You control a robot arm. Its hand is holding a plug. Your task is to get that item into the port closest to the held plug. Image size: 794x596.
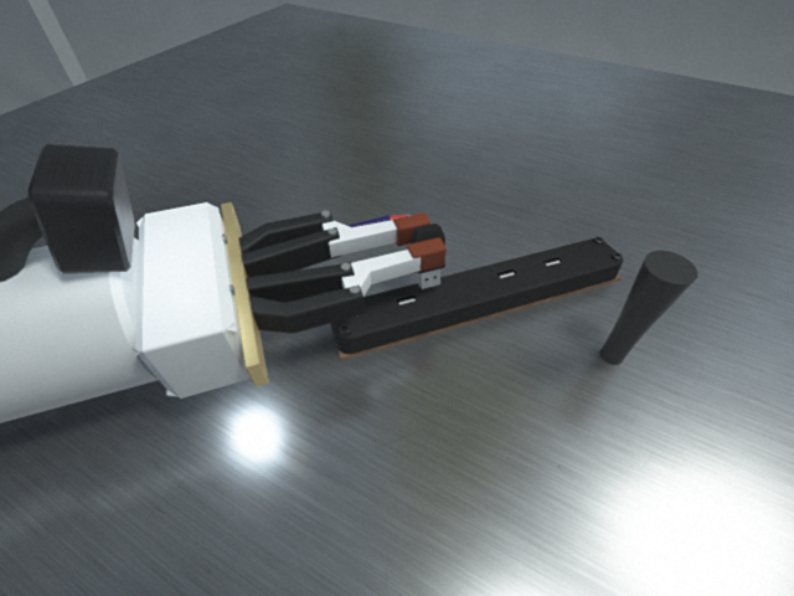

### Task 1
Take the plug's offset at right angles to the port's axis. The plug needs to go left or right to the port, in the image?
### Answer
Left
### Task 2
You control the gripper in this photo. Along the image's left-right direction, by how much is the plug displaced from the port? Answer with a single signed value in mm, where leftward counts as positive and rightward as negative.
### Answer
-13 mm
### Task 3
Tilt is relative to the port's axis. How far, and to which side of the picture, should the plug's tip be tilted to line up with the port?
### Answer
4° to the left
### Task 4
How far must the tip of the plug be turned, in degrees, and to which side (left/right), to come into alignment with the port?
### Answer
4 degrees, left
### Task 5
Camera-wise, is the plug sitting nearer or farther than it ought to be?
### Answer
farther
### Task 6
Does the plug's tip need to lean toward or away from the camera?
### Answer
It needs to lean away from the camera.
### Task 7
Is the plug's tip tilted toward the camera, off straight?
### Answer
Yes.
